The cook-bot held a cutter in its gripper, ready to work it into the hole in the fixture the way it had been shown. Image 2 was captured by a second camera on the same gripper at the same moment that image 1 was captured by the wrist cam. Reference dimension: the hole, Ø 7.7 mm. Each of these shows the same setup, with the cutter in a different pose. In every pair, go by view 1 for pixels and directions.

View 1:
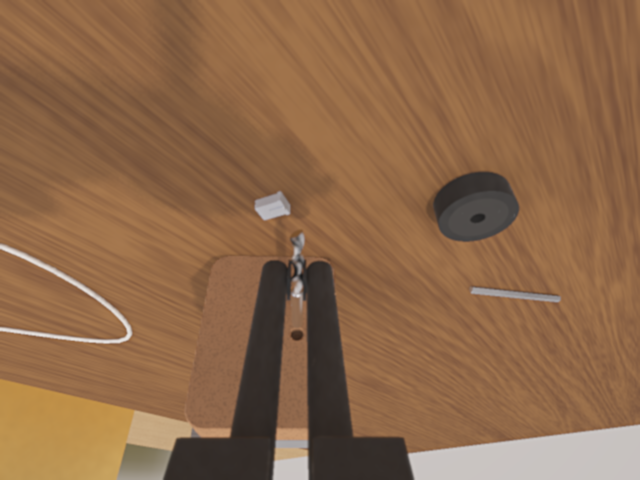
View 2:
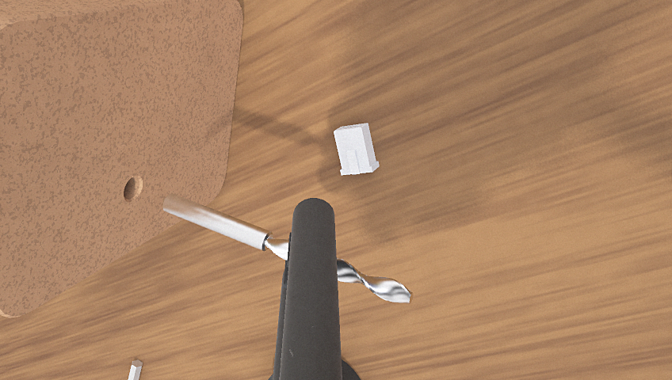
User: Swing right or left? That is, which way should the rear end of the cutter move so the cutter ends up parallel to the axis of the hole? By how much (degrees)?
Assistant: 0°
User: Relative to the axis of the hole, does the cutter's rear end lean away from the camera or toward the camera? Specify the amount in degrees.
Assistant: 0°
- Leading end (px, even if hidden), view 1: (297, 323)
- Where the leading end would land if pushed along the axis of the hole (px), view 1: (297, 333)
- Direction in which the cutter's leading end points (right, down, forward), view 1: [-0.03, 0.62, 0.78]
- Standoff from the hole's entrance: 13.2 mm

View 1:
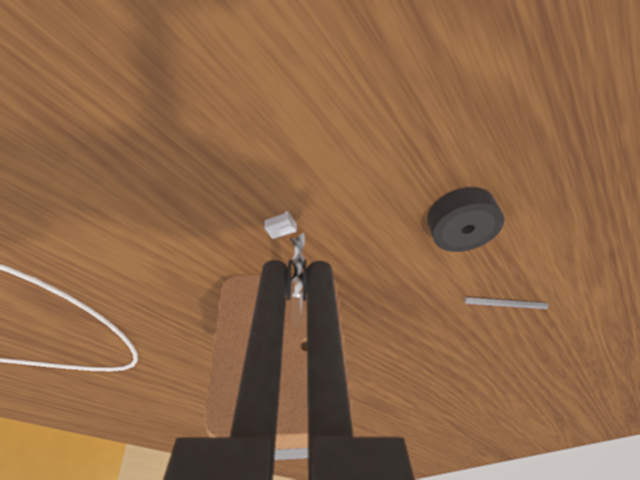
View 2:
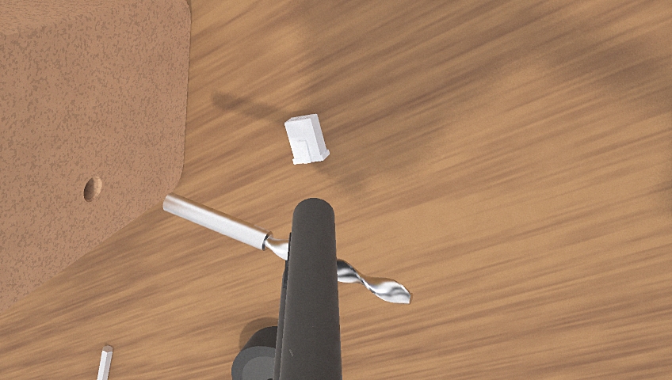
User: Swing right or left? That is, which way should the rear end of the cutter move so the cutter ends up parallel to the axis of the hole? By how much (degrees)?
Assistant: 0°
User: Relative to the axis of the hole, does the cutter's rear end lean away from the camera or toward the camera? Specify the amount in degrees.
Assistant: Toward, 5°
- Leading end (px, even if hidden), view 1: (296, 323)
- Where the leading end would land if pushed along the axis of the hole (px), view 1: (296, 347)
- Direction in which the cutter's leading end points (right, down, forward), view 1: [-0.04, 0.62, 0.78]
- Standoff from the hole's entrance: 29.9 mm

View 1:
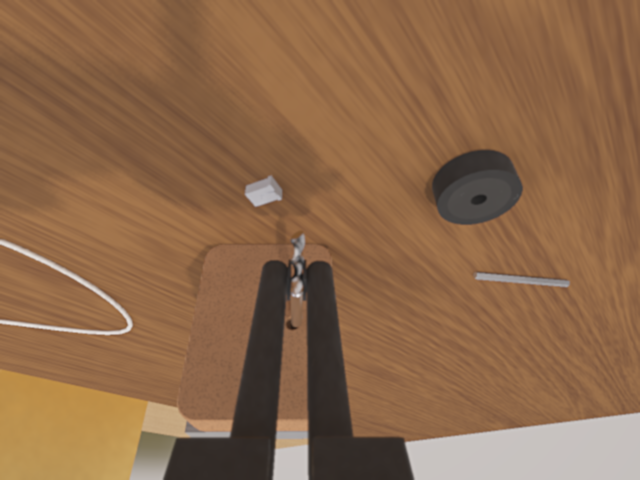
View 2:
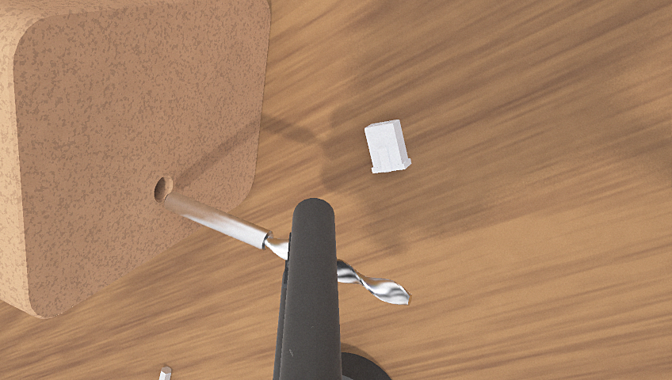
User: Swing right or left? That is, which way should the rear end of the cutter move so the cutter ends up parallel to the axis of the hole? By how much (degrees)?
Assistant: Left, 2°
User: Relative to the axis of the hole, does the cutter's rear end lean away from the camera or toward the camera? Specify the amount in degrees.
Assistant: 0°
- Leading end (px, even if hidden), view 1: (296, 322)
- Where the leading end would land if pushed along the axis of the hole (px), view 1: (296, 324)
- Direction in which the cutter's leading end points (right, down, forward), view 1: [-0.04, 0.61, 0.79]
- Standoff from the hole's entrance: 3.0 mm

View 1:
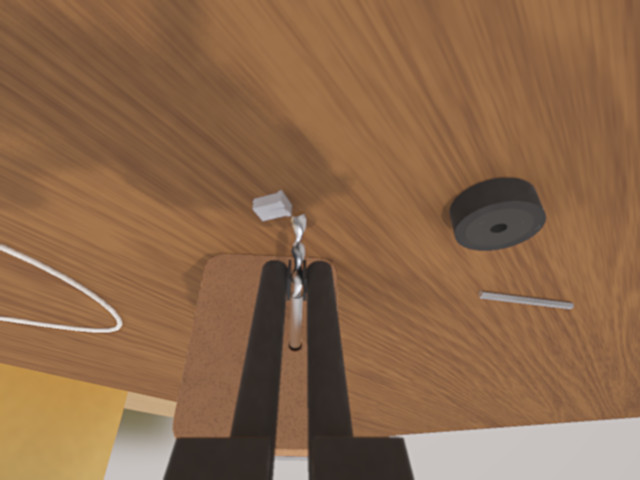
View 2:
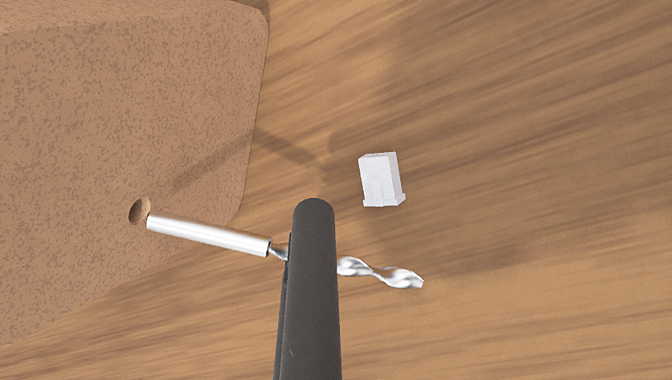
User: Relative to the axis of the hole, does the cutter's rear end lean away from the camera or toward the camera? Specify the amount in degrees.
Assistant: Away, 21°
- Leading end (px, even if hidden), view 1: (295, 343)
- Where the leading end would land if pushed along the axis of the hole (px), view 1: (294, 346)
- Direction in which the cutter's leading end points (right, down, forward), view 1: [-0.05, 0.82, 0.57]
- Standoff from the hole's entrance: 5.2 mm

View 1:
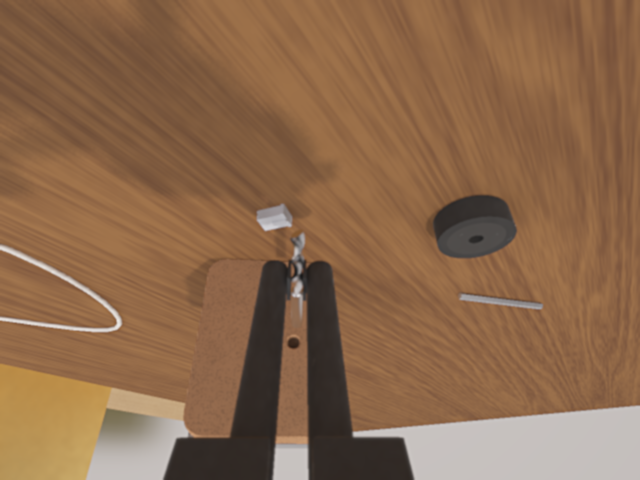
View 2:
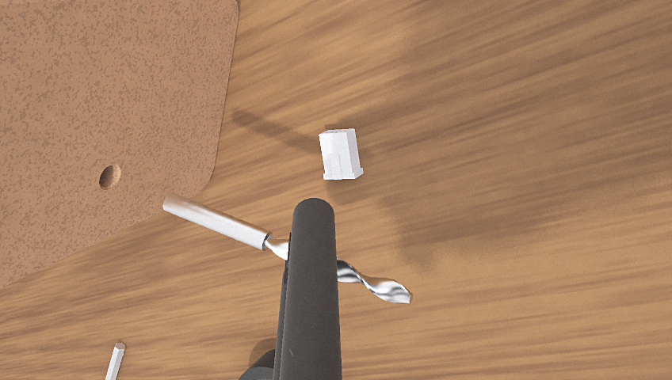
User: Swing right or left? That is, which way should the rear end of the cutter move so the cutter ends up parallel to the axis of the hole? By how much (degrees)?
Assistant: Right, 4°
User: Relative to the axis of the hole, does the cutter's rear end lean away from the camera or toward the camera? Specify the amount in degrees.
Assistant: Away, 4°
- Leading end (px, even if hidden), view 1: (296, 323)
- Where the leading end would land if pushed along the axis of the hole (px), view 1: (294, 336)
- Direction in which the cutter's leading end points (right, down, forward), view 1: [-0.04, 0.62, 0.78]
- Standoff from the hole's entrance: 21.0 mm
